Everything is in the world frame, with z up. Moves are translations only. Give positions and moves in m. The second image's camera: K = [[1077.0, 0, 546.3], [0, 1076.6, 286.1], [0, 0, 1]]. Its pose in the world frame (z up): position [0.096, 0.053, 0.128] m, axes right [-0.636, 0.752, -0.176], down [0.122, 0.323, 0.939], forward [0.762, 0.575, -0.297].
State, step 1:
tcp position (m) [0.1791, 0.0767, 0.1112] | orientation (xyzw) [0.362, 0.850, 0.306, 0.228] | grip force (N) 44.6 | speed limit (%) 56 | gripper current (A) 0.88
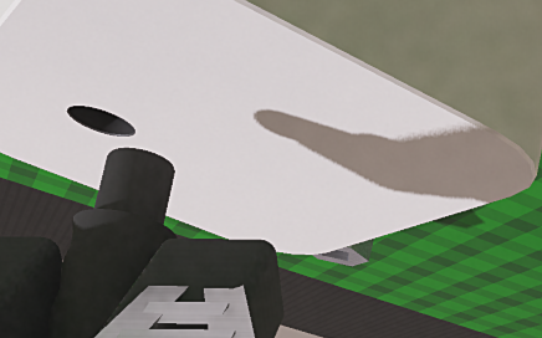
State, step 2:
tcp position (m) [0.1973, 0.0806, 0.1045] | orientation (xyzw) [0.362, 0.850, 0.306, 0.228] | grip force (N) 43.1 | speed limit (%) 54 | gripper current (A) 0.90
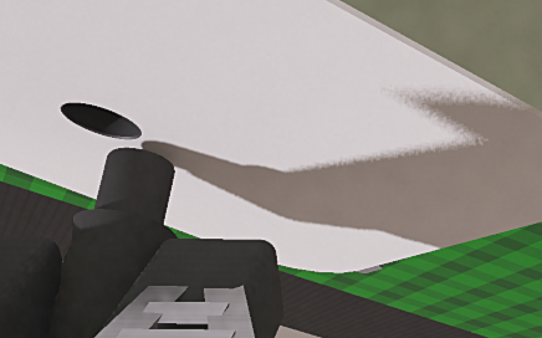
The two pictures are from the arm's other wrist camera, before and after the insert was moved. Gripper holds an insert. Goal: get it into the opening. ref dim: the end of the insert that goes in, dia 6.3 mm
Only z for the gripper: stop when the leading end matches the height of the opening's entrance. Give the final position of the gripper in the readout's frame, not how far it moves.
[0.1973, 0.0806, 0.1029]

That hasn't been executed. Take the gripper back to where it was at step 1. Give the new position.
[0.1791, 0.0767, 0.1112]

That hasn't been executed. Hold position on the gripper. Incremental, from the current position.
[0.0000, 0.0000, 0.0000]
